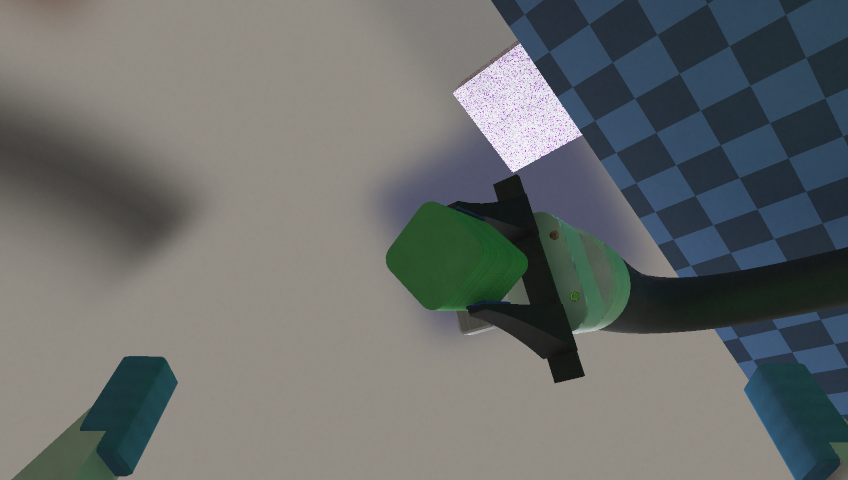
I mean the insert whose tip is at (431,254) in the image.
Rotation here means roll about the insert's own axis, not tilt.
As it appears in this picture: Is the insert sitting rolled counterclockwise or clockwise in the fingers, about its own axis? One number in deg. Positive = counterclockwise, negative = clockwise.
+31

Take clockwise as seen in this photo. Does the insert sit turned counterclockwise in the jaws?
yes

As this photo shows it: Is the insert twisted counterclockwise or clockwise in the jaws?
counterclockwise

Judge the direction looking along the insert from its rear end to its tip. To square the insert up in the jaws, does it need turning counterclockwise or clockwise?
counterclockwise
